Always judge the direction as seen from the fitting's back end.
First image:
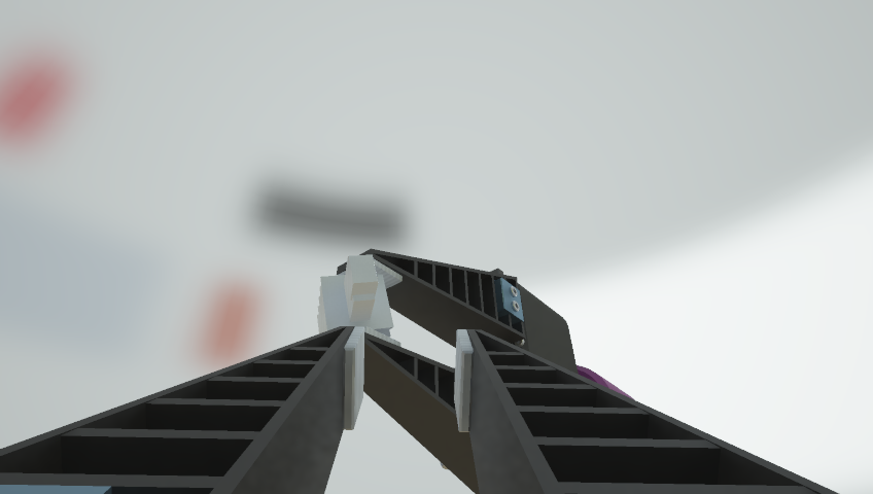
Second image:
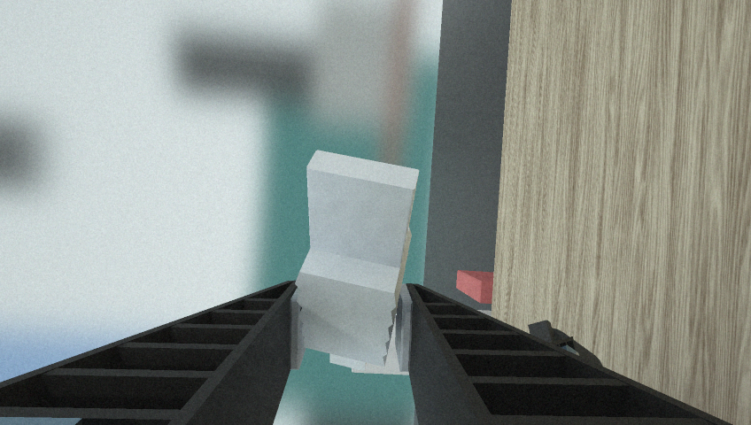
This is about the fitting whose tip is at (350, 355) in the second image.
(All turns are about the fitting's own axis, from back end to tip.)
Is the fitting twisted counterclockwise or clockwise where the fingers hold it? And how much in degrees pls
Clockwise, 12.5°
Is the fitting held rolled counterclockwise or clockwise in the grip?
Clockwise
